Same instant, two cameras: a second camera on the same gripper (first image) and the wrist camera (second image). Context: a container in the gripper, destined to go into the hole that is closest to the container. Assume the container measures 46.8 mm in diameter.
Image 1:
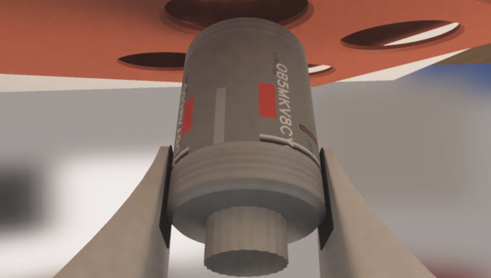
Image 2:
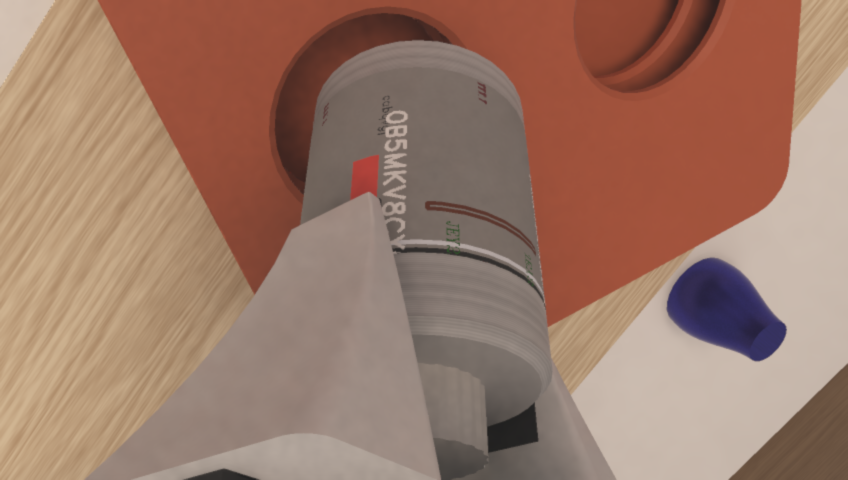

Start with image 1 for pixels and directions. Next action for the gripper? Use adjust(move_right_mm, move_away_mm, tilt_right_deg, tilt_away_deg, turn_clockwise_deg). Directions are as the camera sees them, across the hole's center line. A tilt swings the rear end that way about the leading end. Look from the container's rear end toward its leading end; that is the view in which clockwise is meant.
adjust(-2.7, -6.8, 2, 34, 0)
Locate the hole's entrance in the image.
(237, 17)
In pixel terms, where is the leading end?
(246, 63)
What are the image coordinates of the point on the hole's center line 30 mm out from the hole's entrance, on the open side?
(240, 97)
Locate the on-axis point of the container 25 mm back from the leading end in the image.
(246, 113)
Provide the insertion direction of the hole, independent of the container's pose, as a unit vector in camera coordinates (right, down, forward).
[-0.04, -1.00, 0.03]
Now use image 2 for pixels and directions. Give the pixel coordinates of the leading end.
(419, 118)
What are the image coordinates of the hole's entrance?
(382, 124)
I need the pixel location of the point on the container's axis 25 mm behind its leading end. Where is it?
(418, 204)
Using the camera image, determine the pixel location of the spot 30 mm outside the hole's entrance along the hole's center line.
(432, 170)
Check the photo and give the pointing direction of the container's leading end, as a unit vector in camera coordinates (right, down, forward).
[0.00, -0.82, 0.58]
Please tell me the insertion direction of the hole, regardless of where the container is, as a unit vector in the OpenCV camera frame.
[-0.41, -0.46, 0.79]
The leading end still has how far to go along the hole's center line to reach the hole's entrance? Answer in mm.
16.1 mm
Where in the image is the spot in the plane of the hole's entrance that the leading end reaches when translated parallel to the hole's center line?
(392, 97)
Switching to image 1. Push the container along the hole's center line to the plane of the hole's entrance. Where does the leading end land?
(244, 22)
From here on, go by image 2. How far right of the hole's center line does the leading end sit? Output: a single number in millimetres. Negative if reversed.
+3.0
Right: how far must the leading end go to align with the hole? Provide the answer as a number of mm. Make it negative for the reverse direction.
-3.0
